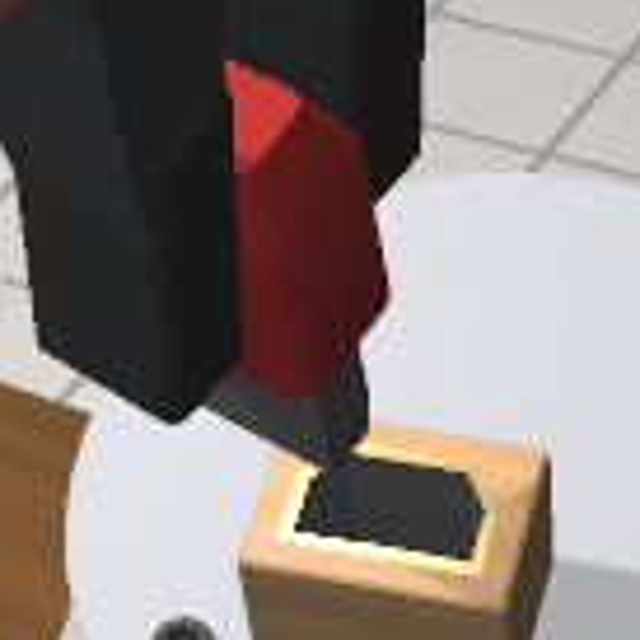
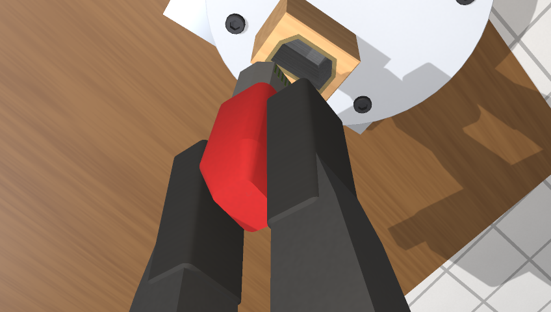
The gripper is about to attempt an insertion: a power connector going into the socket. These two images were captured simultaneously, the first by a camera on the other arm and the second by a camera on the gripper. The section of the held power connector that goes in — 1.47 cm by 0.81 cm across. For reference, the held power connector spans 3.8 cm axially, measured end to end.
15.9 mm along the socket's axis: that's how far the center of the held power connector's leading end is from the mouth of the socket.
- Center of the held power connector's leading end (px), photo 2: [273, 86]
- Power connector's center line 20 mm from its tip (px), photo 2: [262, 140]
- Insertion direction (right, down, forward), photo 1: [0.08, 0.56, 0.82]
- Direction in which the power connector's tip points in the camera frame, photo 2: [0.11, -0.64, 0.76]
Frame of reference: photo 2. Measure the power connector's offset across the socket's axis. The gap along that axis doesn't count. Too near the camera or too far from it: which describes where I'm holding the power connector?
Too near the camera.
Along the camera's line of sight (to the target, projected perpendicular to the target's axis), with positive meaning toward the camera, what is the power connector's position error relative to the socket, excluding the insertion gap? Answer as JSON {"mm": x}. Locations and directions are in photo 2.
{"mm": 1.8}
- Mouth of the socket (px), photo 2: [305, 63]
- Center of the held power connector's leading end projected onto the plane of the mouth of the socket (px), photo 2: [277, 55]
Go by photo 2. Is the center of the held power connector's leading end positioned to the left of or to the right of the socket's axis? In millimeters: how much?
7.2 mm left
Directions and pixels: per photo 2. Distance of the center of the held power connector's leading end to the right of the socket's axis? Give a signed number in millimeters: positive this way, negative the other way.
-7.2
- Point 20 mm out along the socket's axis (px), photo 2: [304, 104]
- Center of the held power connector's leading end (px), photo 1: [288, 402]
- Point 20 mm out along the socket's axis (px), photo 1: [377, 363]
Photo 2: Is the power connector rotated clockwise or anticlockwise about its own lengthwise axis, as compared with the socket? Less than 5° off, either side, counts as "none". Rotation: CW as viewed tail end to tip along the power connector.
Clockwise
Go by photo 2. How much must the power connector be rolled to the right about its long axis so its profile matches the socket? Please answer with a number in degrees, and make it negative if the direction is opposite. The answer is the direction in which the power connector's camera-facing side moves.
-20
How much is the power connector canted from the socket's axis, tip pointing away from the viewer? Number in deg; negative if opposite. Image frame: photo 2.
-2
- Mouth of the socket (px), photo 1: [394, 504]
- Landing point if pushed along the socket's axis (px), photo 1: [305, 512]
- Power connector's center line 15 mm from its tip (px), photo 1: [261, 296]
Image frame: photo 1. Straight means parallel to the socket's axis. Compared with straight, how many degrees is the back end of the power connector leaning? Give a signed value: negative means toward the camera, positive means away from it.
-2°
